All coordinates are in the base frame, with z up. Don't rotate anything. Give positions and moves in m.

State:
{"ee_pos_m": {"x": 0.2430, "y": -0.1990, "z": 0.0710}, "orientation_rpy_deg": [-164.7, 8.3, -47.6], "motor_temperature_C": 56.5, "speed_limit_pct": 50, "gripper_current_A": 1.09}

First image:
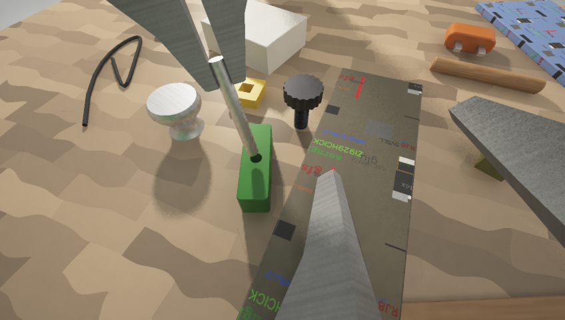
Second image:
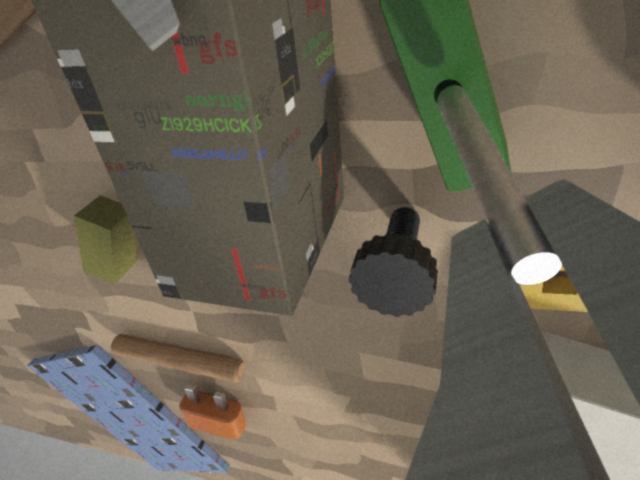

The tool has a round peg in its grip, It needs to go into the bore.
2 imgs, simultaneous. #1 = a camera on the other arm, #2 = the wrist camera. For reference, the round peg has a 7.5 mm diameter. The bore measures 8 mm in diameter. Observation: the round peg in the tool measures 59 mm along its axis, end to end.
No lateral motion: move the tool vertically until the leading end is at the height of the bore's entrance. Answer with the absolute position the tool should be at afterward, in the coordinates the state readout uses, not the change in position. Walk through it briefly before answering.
Now at {"x": 0.2430, "y": -0.1990, "z": 0.0710}
Move by {"x": 0.0000, "y": 0.0000, "z": -0.0066}
x: 0.2430 + 0.0000 = 0.2430
y: -0.1990 + 0.0000 = -0.1990
z: 0.0710 - 0.0066 = 0.0644
So: {"x": 0.2430, "y": -0.1990, "z": 0.0644}

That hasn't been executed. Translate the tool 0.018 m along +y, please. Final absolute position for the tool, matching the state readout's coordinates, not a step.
{"x": 0.2430, "y": -0.1810, "z": 0.0710}
